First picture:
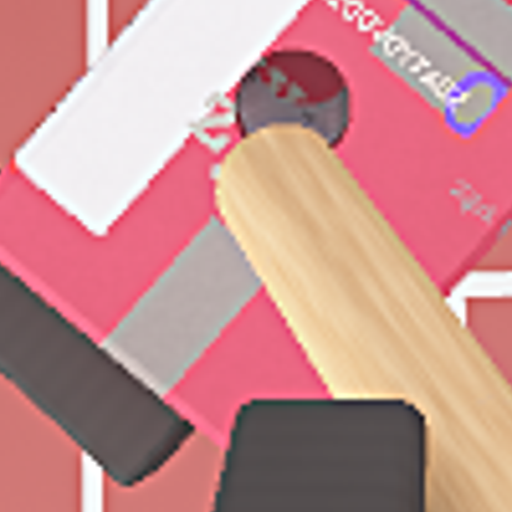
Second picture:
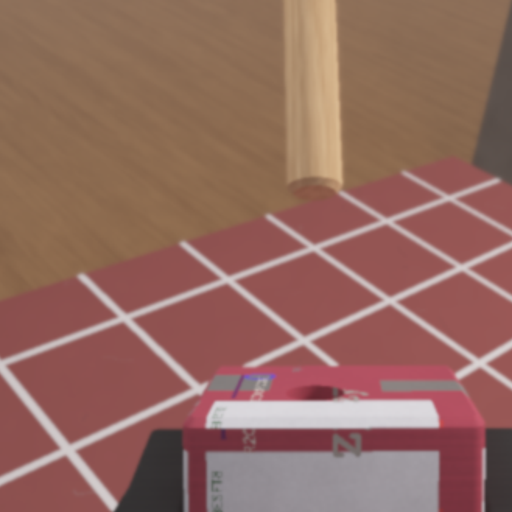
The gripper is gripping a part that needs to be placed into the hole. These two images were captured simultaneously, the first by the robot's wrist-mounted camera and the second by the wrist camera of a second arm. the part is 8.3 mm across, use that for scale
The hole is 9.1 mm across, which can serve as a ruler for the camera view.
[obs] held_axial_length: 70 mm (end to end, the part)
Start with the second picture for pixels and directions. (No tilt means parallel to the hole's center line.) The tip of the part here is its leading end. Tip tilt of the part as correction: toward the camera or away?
As correction, the tip should be tilted 21.9° away from the camera.
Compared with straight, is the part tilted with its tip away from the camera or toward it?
It's tilted with its tip toward the camera.
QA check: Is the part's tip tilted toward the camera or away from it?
The tip is tilted 21.9° toward the camera.
